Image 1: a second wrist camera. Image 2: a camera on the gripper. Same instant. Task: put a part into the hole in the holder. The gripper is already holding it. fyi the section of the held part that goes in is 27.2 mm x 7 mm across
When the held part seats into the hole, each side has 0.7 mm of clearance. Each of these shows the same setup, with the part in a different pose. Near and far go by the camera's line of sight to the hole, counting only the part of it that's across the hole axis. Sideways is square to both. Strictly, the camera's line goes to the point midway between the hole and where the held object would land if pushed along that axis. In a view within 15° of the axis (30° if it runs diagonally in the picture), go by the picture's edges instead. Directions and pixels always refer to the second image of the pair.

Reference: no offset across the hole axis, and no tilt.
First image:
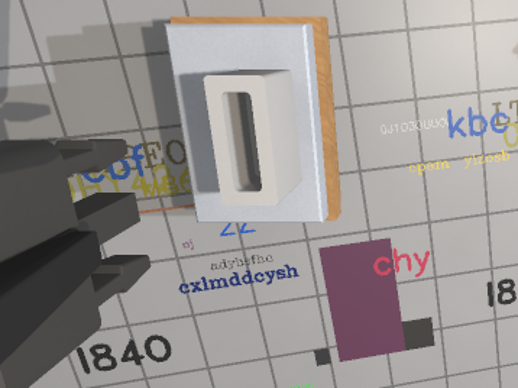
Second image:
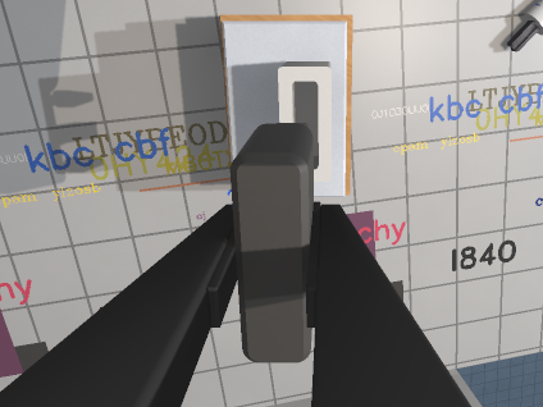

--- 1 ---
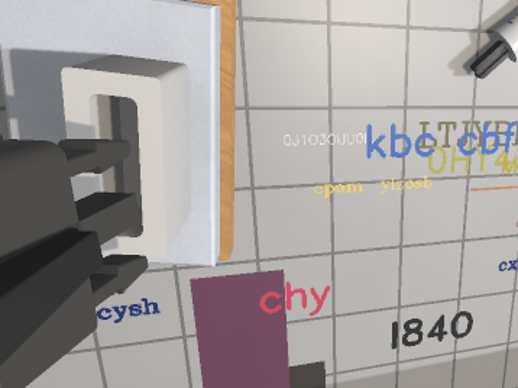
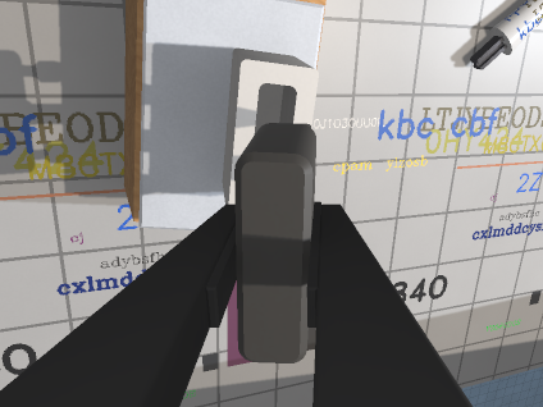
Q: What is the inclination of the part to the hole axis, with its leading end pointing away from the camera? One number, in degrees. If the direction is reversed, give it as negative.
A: 7

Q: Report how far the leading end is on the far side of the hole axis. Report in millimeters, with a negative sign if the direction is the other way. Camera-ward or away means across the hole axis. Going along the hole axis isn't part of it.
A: 4.9

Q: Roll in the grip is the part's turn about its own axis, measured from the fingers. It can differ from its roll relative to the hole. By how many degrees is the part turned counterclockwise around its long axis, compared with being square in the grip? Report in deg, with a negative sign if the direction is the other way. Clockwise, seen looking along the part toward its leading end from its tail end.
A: -3

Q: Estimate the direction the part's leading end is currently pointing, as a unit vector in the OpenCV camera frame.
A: [0.00, -0.36, 0.93]

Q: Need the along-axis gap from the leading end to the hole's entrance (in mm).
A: 11.7 mm

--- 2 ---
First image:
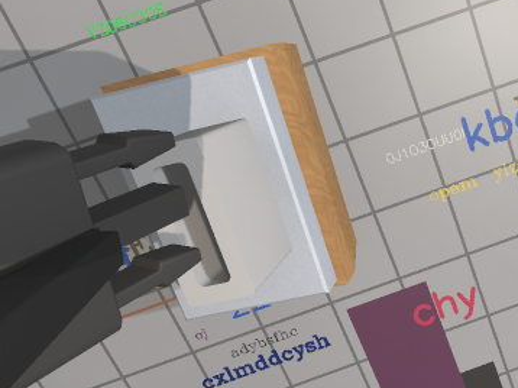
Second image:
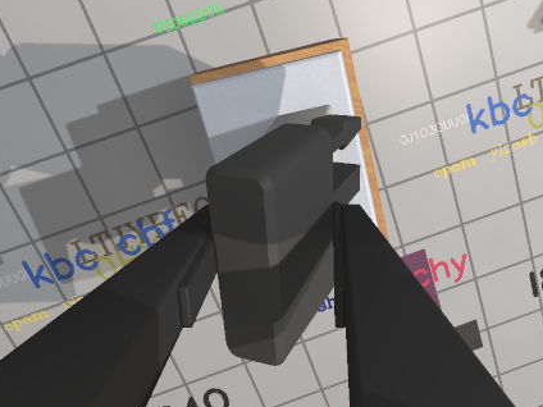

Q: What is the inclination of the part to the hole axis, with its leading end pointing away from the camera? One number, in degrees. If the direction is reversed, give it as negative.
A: -8

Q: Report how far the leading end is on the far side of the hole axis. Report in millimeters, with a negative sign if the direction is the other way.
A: -14.0

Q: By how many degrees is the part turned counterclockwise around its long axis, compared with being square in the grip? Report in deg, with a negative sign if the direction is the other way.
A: 1

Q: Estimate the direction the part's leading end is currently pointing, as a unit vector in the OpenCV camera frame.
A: [0.35, -0.42, 0.84]

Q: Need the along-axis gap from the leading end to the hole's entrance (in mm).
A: 21.6 mm
